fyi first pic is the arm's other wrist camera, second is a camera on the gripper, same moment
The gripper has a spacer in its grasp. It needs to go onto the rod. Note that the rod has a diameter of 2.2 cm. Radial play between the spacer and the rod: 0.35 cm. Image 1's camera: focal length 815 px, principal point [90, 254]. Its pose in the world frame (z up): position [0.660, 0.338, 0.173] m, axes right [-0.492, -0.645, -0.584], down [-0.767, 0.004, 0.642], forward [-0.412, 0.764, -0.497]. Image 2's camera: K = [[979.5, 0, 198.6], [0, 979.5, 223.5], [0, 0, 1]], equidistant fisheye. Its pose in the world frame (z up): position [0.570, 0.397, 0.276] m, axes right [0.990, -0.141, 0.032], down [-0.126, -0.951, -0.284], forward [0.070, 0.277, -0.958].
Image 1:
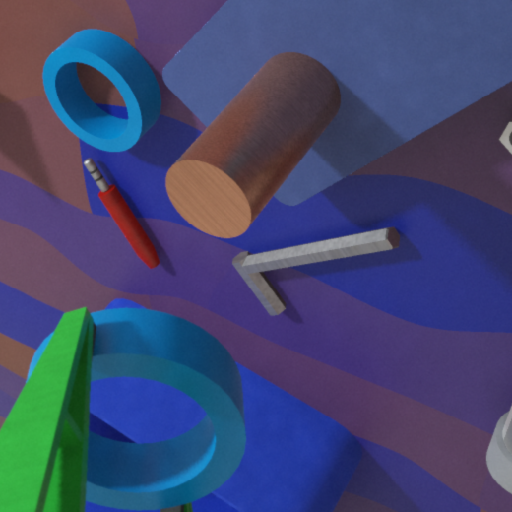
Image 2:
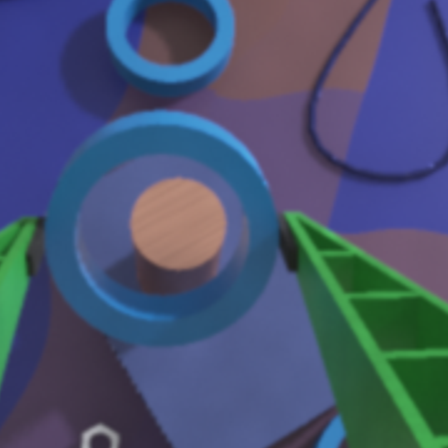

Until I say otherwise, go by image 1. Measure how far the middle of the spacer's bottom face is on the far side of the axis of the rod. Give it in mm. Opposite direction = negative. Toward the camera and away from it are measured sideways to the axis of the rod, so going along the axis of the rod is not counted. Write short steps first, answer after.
Image 1: leading end at [134, 389], rod at [207, 200]
Image 2: leading end at [161, 219], rod at [178, 223]
Let g be the gap along the axis, d the offset away from image 1's camera, and s the offset to the right in image 1
s ≈ 12.4 mm
In image 1 it looks 34.8 mm out along the axis: 0.79 g + 0.61 d - 0.03 s = 34.8
In image 2 it looks -3.0 mm across the axis (right is positive): -0.71 d - 0.71 s = -3.0
Solving: g = 50.8 mm, d = -8.2 mm
Final answer: -8.2
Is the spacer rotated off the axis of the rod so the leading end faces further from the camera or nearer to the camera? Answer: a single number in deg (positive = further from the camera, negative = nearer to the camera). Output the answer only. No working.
26
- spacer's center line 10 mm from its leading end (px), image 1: [130, 431]
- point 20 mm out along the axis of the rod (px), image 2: [179, 196]
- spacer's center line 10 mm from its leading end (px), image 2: [161, 236]
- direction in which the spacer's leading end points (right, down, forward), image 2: [-0.04, -0.29, 0.95]
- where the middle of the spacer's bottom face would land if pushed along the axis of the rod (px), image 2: [162, 284]
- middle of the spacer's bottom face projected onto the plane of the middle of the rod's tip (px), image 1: [267, 217]
